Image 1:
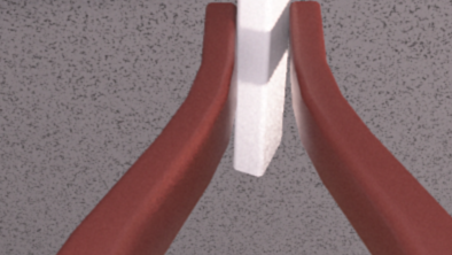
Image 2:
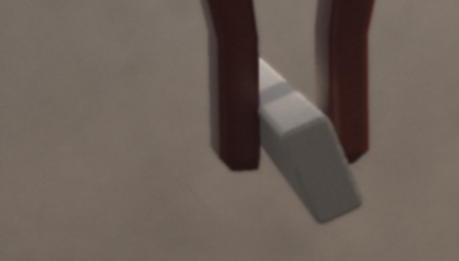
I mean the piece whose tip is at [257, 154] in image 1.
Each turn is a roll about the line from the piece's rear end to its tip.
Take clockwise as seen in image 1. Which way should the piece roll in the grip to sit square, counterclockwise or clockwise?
counterclockwise
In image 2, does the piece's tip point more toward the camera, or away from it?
toward
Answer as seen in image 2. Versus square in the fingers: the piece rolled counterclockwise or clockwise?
counterclockwise
